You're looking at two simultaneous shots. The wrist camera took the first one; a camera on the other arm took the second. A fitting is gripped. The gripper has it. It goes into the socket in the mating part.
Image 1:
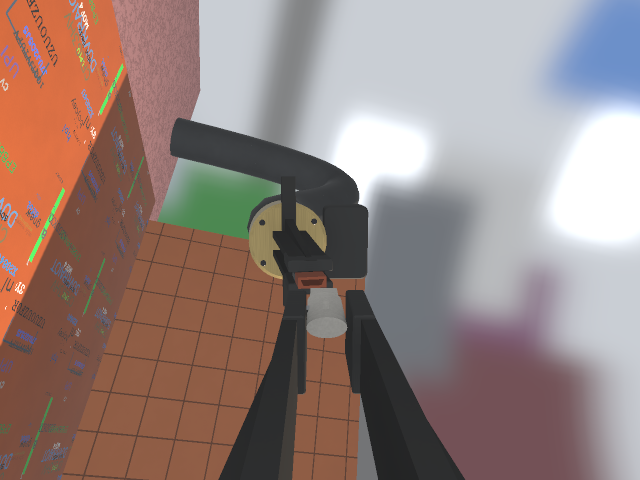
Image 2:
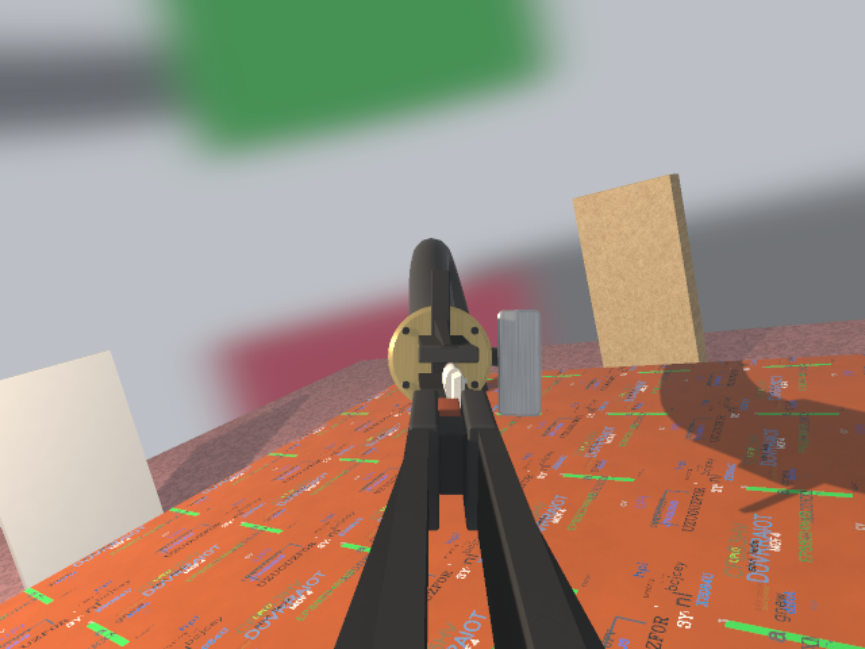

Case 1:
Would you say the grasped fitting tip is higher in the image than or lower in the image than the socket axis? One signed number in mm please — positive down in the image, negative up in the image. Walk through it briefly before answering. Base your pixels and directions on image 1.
Tip at (323, 290), socket at (312, 282)
Gap along the axis ≈ 29.1 mm
Pushed straight in, it lands at (312, 275)
Its miss has a component of 7.4 px up in the image
Scale that way ≈ 1.91 px/mm
Offset = 7.4 / 1.91 = 3.9 mm
Final answer: -3.9
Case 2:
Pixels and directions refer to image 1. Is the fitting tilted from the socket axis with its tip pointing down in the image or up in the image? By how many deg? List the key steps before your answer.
Tip at (323, 290)
30 mm back along its center line: (325, 315)
If it were straight, that would be at (338, 313)
The difference has a component of 1.0 px down in the image
At about 2.66 px/mm, that's 1.0 / 2.66 = 0.4 mm
Its tail end leans asin(0.4 / 30) = 1° that way, so its tip points up in the image
Final answer: Up, 1°
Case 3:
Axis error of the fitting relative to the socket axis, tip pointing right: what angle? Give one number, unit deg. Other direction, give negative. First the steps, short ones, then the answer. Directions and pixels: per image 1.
Tip at (323, 290)
30 mm back along its center line: (325, 315)
If it were straight, that would be at (338, 313)
The difference has a component of 12.9 px left
At about 2.72 px/mm, that's 12.9 / 2.72 = 4.7 mm
Its tail end leans asin(4.7 / 30) = 9° that way, so its tip points right
Final answer: +9
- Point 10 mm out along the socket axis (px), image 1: (315, 287)
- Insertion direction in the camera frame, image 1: [-0.18, -0.15, 0.97]
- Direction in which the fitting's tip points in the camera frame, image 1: [-0.02, -0.16, 0.99]
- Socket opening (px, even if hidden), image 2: (448, 423)
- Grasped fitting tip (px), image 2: (457, 391)
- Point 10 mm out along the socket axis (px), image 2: (447, 411)
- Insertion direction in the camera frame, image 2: [0.00, 0.17, -0.99]
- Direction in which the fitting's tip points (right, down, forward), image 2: [0.01, 0.01, -1.00]
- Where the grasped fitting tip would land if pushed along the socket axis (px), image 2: (462, 422)
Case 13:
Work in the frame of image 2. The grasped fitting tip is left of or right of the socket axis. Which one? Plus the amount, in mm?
Right, 3.9 mm
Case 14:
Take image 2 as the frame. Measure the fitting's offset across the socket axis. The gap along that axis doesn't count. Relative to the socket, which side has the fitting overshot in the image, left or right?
Right
